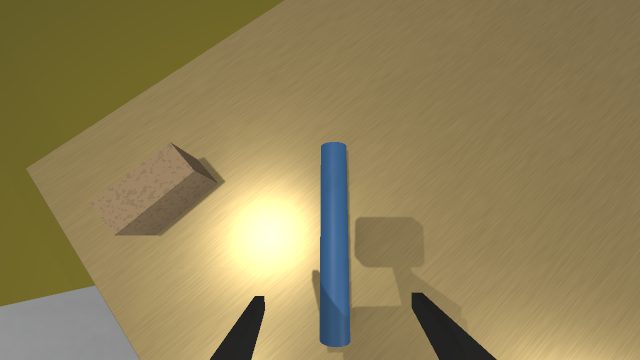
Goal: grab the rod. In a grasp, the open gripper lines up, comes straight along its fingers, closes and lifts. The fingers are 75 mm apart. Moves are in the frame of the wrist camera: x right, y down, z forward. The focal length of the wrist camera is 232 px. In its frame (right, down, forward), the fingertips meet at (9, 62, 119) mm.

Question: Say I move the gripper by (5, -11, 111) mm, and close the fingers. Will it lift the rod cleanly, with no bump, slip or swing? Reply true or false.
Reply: true

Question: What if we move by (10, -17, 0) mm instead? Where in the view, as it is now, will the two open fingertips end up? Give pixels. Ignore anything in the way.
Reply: (284, 269) and (431, 266)

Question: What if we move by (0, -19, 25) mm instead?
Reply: (274, 249) and (395, 246)

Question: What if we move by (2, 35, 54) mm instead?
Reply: (285, 311) and (386, 308)

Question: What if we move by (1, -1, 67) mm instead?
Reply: (286, 256) and (380, 254)
